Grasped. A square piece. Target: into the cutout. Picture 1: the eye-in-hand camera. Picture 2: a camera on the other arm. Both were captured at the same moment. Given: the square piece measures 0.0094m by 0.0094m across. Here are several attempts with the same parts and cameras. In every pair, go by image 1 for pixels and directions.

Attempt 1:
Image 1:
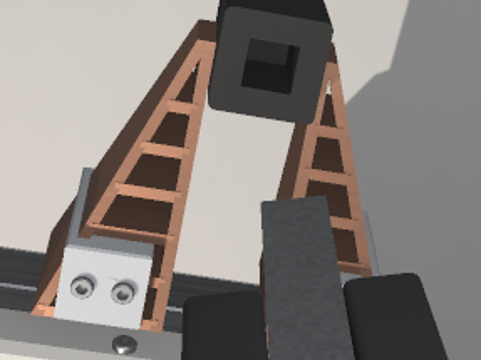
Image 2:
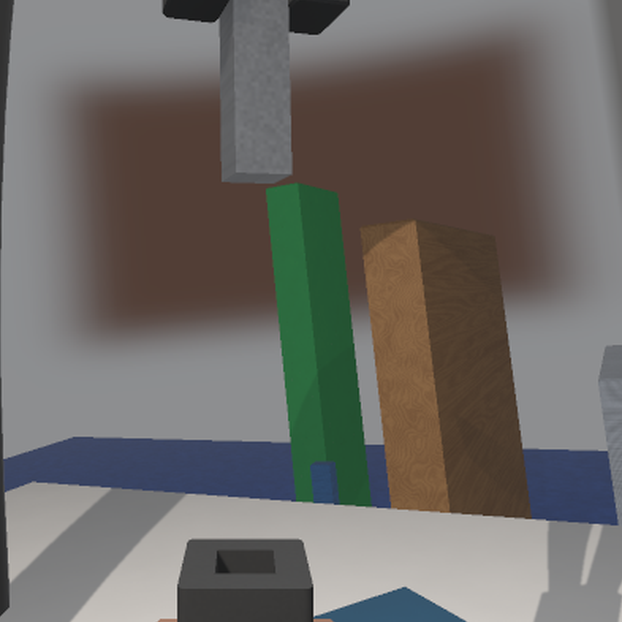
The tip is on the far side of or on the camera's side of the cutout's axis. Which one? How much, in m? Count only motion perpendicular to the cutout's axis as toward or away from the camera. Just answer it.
0.005 m to the far side

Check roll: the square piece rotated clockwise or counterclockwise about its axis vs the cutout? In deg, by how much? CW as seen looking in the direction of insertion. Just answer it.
16° counterclockwise

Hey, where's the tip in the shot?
[295, 228]

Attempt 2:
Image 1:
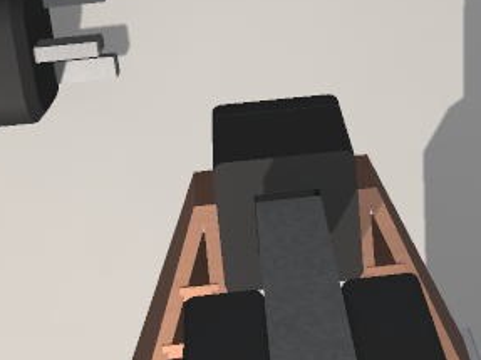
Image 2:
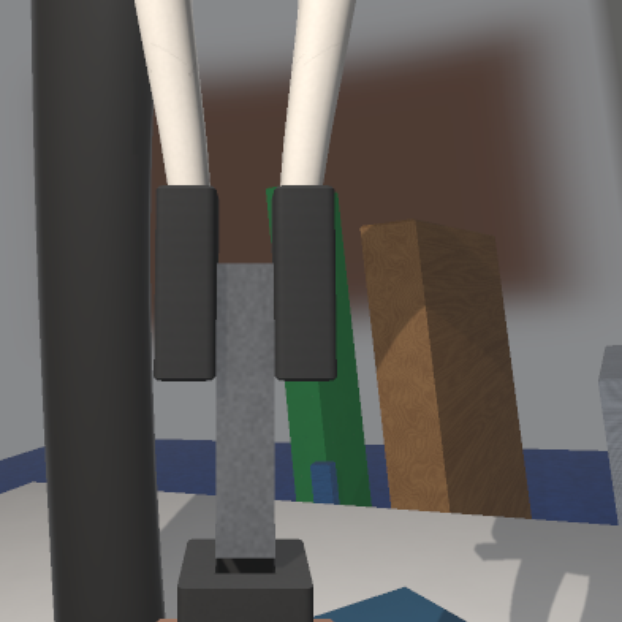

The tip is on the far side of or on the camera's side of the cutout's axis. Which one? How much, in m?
0.000 m

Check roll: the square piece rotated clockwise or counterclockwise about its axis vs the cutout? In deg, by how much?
0°

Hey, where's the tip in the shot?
[290, 229]

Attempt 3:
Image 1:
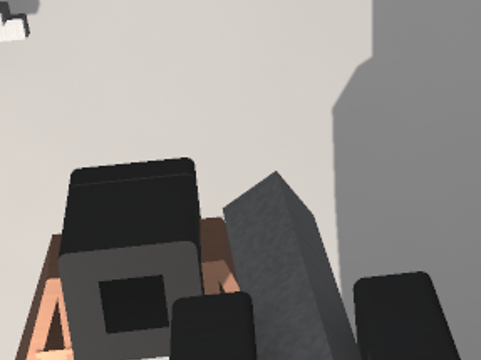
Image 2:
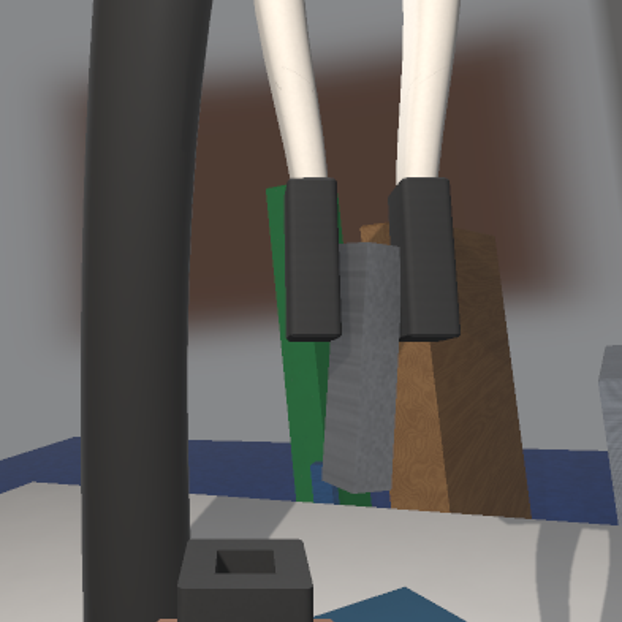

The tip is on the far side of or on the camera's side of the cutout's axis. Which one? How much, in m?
0.020 m to the camera's side

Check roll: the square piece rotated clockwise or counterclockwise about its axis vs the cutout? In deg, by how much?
31° counterclockwise

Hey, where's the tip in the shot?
[268, 211]
